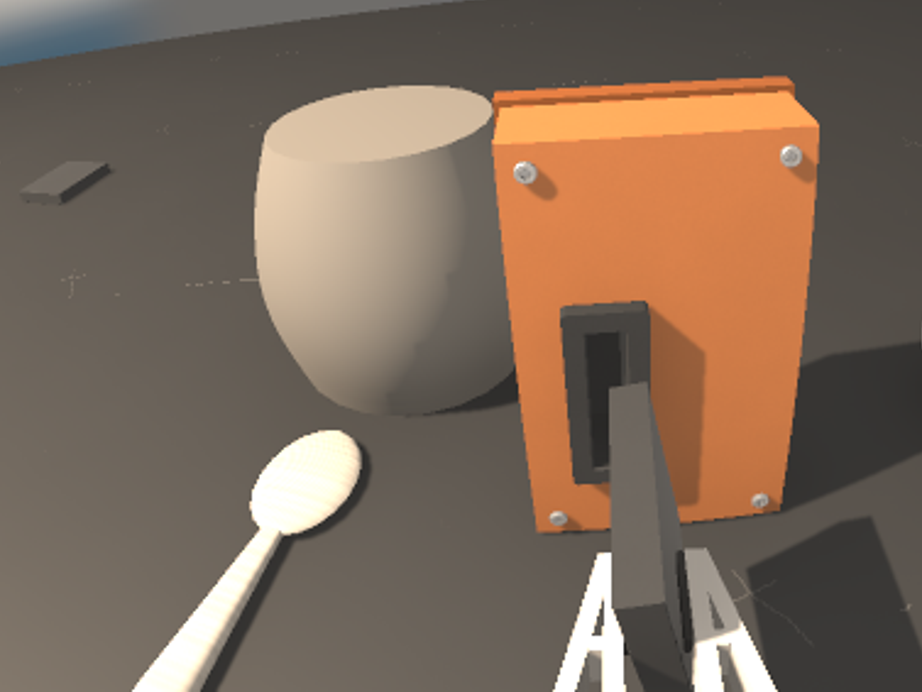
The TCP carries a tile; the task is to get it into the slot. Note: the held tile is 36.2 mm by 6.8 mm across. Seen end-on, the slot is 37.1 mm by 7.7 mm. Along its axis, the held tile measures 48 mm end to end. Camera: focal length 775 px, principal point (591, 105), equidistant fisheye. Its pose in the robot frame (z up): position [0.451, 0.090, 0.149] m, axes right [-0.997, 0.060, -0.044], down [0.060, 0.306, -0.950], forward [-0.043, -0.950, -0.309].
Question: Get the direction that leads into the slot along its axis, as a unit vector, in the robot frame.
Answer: [-0.02, -1.00, 0.00]

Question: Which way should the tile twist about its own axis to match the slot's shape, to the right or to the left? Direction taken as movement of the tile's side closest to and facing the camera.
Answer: right

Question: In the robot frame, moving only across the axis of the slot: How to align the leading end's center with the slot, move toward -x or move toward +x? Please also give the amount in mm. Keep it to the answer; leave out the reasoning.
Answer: +x, 5.9 mm

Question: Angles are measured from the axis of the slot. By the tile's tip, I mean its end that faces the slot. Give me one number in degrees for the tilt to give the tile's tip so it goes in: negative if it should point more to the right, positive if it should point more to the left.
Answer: +3°

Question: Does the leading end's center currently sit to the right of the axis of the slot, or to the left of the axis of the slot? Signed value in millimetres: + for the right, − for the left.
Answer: 6.0

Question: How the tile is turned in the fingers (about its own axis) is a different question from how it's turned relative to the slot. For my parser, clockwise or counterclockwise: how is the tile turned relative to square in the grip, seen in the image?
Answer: counterclockwise

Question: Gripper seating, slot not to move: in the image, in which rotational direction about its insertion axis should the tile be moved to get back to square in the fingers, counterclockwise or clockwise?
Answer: Clockwise

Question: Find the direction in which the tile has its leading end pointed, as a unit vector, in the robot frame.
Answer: [-0.07, -1.00, -0.02]

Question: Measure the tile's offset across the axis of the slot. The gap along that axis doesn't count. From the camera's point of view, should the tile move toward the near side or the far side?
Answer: Toward the far side.

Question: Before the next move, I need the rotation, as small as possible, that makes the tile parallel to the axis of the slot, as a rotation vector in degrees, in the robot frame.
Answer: [-1, 0, 3]

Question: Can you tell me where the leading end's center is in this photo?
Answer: (646, 457)

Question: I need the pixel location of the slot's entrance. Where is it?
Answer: (609, 405)

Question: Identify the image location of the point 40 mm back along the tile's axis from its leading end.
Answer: (658, 629)

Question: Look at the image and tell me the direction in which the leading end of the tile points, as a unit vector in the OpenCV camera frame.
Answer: [0.01, -0.29, 0.96]

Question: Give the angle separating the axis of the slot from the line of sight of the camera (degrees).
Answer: 40°

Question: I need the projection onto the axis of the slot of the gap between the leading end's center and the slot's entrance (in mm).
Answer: 18.3 mm

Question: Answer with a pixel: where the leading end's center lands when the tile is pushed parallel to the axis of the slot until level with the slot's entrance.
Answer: (637, 396)

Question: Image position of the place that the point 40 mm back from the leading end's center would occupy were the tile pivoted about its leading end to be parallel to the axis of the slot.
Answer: (672, 631)
